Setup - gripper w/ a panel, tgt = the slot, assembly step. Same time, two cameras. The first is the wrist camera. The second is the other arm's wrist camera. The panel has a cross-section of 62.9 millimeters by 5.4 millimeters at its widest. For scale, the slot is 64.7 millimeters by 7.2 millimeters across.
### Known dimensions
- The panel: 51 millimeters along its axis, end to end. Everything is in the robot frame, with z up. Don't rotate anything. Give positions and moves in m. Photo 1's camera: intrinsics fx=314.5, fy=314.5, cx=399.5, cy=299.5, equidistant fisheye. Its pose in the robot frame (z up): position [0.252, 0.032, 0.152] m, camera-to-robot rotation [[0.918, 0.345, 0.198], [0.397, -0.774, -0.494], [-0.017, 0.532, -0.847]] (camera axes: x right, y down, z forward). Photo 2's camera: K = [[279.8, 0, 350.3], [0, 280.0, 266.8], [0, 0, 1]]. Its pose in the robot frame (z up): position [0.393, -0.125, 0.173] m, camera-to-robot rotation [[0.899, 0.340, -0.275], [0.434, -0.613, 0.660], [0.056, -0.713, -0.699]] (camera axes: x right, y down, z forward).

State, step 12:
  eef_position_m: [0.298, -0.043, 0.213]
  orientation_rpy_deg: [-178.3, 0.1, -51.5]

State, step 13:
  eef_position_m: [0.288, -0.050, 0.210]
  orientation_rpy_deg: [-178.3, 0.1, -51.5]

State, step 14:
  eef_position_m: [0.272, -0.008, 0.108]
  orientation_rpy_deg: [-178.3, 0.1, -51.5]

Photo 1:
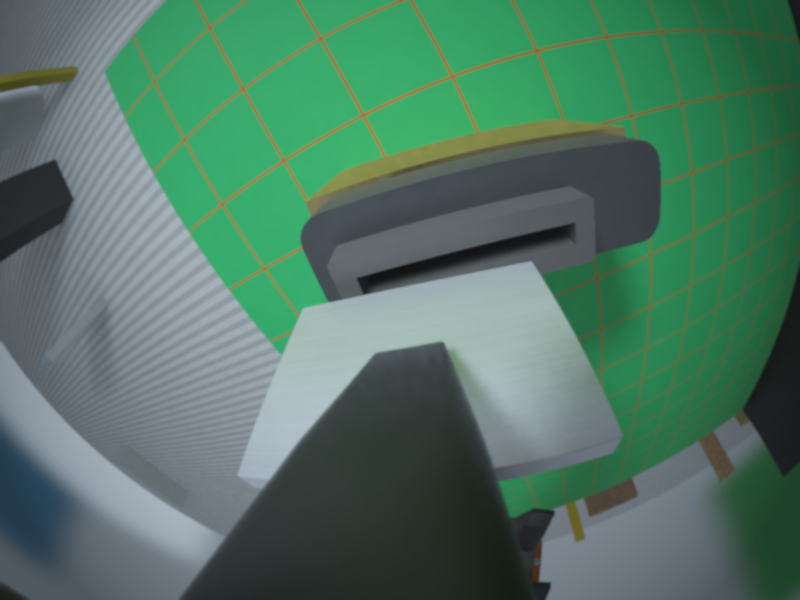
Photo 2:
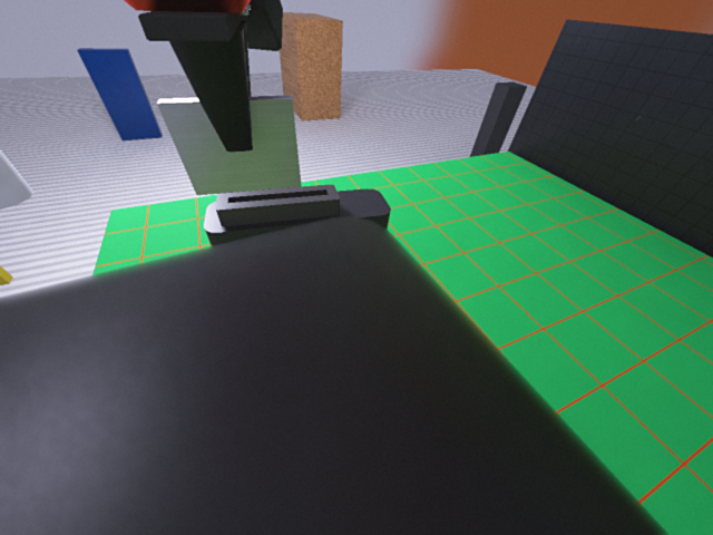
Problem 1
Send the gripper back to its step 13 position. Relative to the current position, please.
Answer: [0.016, -0.042, 0.102]

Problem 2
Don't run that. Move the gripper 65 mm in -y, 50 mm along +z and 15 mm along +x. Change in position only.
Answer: [0.015, -0.065, 0.050]
